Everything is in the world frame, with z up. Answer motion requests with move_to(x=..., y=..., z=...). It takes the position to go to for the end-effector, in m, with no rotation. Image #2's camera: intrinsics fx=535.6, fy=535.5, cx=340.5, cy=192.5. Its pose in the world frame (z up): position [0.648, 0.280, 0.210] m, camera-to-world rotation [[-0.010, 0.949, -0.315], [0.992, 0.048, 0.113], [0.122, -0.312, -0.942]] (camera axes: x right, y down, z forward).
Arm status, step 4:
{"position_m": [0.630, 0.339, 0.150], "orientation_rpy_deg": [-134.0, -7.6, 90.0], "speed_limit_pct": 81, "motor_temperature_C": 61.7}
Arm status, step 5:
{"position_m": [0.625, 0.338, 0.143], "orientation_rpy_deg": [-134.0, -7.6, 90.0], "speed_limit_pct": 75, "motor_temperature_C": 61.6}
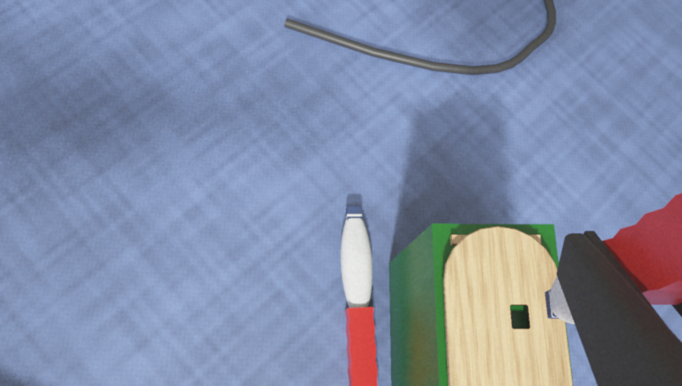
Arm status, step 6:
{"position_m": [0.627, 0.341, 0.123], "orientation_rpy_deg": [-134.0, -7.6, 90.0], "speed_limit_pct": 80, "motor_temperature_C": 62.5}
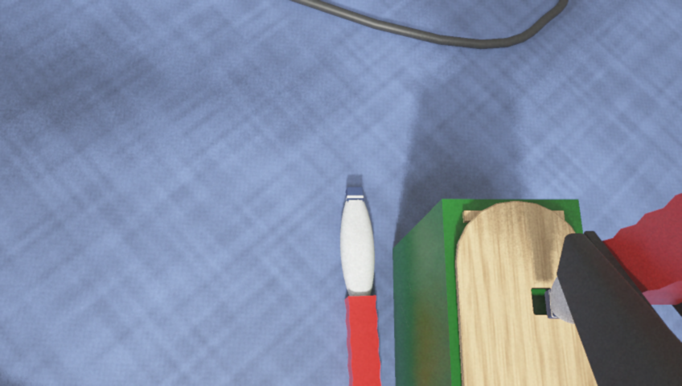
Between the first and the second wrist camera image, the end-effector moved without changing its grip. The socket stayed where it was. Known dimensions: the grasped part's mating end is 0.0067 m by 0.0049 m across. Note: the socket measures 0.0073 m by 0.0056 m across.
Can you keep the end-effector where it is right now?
move_to(x=0.627, y=0.341, z=0.123)

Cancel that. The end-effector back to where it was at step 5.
move_to(x=0.625, y=0.338, z=0.143)
